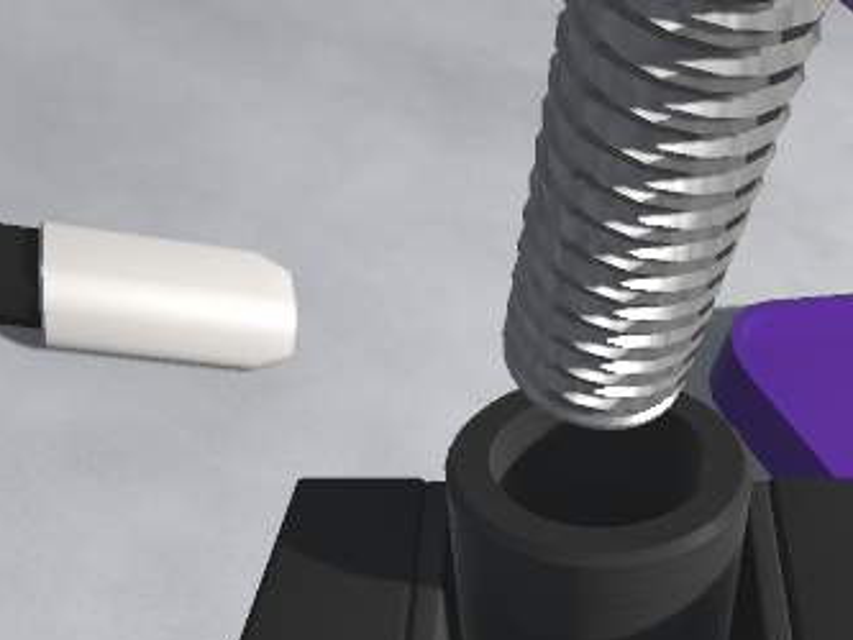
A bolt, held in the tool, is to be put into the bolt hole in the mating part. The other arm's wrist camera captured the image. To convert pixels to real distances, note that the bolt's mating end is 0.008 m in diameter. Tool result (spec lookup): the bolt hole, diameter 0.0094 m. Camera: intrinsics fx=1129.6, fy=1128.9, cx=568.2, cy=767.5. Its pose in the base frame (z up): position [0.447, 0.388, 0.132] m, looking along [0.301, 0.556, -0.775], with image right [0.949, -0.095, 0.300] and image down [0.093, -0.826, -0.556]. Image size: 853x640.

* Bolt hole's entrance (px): (598, 456)
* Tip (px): (593, 360)
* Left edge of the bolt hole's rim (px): (489, 454)
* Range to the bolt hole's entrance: 5.0 cm
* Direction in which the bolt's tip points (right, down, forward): [-0.19, 0.42, 0.89]
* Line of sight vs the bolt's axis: 46°
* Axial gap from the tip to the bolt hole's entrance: 3.3 mm
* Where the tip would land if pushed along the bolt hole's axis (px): (591, 427)
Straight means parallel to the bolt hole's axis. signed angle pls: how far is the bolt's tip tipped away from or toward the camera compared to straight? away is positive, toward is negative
+13°
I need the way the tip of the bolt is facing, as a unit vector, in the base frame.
[0.13, 0.17, -0.98]
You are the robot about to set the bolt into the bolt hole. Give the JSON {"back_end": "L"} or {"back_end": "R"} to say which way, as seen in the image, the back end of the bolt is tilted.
{"back_end": "R"}
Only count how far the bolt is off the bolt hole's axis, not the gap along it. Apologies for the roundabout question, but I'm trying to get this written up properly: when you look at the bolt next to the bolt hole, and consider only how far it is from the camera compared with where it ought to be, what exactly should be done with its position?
Move it closer to the camera
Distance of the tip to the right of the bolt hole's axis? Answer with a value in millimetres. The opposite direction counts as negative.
-0.3
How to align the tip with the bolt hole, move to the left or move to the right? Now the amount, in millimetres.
Right, 0.3 mm
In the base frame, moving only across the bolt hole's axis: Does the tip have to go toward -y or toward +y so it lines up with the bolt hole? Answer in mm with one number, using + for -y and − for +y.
2.1
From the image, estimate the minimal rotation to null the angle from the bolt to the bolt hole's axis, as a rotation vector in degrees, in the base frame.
[-14, -10, -3]
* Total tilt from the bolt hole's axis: 17°
